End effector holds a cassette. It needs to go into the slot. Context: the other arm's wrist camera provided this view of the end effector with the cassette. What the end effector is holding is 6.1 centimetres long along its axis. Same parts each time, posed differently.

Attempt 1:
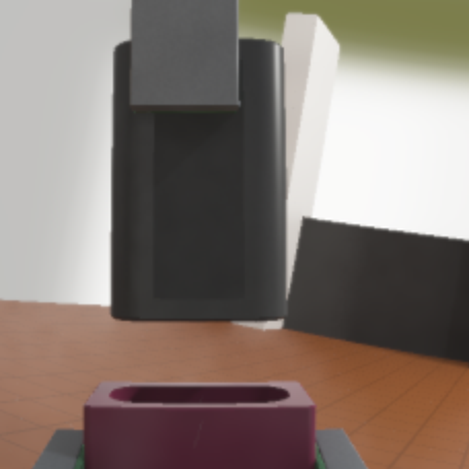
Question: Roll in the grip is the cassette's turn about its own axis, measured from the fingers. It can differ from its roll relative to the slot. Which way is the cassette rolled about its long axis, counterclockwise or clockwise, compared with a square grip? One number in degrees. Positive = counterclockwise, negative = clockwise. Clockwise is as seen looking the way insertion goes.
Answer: 0
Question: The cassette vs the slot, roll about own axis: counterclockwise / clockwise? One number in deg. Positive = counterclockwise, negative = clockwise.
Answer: 0
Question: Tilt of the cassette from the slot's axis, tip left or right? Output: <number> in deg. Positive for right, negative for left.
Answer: 0
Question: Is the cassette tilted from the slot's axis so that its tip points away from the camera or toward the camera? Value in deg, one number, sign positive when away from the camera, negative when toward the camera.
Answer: 0
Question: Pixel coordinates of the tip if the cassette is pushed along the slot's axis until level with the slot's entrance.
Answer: (198, 393)
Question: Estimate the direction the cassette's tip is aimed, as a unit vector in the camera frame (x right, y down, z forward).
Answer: [0.00, 0.99, -0.16]

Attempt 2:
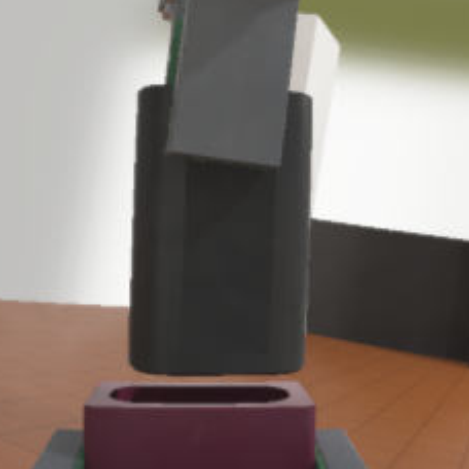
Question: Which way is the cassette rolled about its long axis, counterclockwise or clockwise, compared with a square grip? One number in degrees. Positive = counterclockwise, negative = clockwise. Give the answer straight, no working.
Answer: 0
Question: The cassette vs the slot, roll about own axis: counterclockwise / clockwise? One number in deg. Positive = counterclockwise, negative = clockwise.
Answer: 9
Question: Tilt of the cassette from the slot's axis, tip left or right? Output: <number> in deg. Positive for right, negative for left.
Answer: -2
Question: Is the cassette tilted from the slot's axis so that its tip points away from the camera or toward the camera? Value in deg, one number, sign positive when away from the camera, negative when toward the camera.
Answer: 3
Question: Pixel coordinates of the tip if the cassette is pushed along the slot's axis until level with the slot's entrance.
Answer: (215, 393)
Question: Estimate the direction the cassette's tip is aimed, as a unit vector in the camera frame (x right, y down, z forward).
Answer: [-0.03, 0.99, -0.10]

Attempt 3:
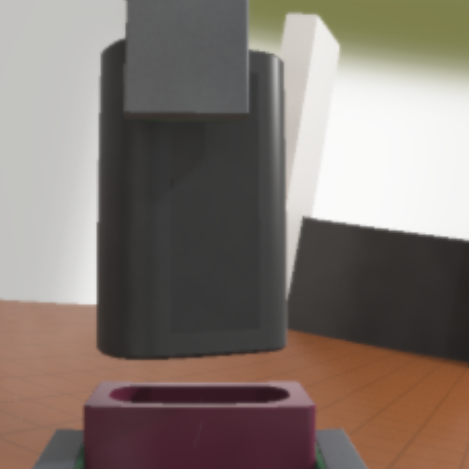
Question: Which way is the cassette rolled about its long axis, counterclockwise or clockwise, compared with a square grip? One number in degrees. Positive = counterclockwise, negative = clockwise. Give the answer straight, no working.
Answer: 22
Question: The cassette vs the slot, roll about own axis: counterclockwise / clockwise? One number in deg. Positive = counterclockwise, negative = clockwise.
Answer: 26
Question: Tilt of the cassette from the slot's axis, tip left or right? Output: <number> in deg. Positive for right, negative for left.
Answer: 0
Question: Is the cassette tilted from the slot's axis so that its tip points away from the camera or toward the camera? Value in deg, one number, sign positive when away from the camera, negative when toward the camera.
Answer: -1
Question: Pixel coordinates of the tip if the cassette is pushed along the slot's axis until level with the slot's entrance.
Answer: (193, 408)
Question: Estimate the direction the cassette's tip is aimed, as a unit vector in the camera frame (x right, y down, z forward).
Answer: [0.00, 0.99, -0.17]

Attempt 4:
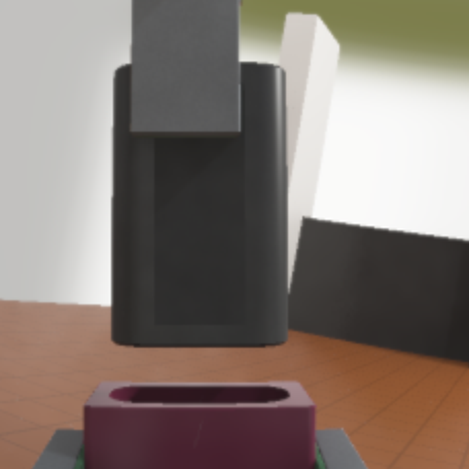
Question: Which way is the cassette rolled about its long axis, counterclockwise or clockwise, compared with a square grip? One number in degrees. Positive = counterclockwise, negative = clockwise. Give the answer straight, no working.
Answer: 0
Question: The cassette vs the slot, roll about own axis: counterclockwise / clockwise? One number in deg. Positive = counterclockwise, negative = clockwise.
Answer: 0
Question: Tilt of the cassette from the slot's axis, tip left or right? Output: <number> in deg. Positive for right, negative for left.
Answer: 0
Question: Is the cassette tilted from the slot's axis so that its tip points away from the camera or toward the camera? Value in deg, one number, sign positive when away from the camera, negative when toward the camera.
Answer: 0
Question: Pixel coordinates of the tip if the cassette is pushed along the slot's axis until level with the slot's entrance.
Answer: (199, 394)
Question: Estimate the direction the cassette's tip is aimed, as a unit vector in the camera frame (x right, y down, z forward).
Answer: [0.00, 0.99, -0.16]

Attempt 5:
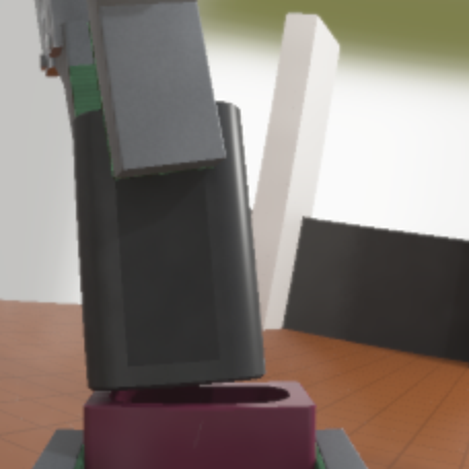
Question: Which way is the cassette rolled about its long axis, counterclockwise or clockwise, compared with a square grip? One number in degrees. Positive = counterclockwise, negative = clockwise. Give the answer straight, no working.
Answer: -18
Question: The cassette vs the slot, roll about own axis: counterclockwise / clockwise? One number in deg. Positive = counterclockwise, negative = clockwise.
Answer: 1
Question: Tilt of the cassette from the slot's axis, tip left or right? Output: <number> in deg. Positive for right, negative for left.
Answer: 5
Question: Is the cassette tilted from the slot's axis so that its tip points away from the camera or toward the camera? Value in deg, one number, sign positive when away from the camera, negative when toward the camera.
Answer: -7
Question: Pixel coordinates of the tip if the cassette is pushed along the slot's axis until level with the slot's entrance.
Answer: (177, 396)
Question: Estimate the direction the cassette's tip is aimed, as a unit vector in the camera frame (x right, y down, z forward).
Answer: [0.08, 0.96, -0.27]

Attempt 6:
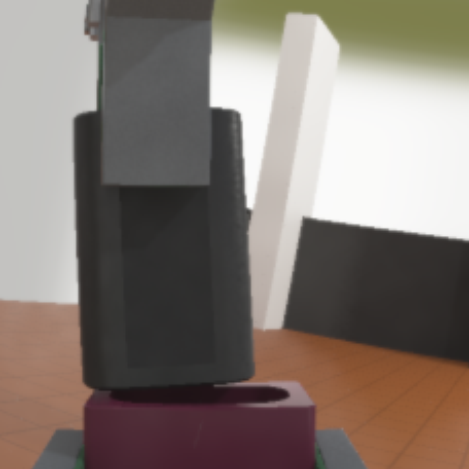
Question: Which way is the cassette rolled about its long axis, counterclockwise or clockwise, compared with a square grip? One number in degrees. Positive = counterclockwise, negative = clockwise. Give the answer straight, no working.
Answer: -2
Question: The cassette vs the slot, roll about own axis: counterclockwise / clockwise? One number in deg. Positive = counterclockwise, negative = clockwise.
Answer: 7
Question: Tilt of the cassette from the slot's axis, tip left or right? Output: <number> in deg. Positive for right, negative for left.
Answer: 3
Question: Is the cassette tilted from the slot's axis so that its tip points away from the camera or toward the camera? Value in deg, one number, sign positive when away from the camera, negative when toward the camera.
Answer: 0
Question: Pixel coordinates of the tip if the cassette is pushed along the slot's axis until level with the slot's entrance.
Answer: (168, 390)
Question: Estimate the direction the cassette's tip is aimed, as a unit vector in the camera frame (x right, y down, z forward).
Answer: [0.05, 0.99, -0.16]

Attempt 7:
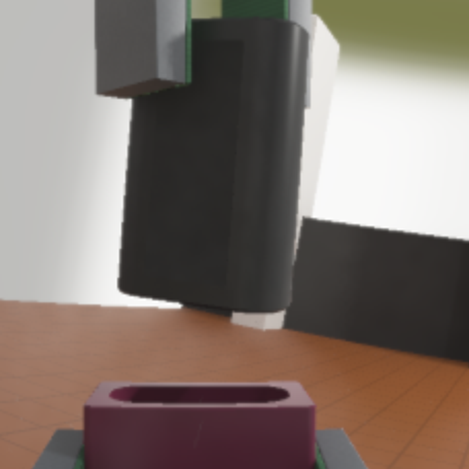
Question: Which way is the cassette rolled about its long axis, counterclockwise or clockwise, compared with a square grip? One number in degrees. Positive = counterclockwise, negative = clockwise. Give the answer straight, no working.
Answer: 25
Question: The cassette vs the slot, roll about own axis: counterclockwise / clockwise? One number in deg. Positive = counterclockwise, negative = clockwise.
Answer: -25
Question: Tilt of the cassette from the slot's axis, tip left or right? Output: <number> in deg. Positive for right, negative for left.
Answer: -4
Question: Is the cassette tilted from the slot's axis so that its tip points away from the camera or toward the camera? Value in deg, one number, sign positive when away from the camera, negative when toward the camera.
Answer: 4
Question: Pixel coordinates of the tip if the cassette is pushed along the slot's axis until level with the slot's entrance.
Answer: (201, 394)
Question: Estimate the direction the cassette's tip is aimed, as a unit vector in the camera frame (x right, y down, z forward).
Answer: [-0.08, 0.99, -0.08]

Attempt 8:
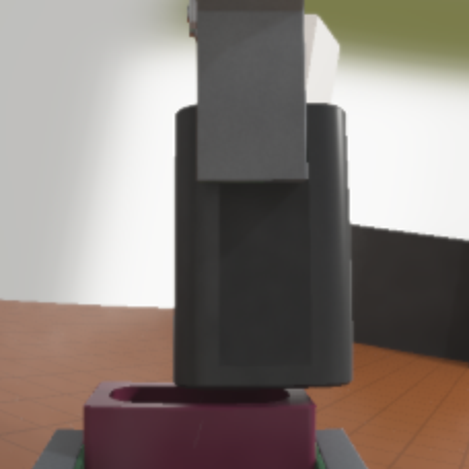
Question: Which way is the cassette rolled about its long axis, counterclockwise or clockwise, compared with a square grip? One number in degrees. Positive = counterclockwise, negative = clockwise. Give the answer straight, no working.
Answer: 0
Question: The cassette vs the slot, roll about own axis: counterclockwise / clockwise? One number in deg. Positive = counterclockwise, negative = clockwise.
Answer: -2
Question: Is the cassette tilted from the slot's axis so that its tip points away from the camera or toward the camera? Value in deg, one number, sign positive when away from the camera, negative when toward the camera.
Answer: -5
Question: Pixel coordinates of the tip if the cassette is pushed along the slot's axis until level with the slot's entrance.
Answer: (262, 396)
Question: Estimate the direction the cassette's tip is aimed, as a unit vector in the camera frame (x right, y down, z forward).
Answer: [0.00, 0.97, -0.24]
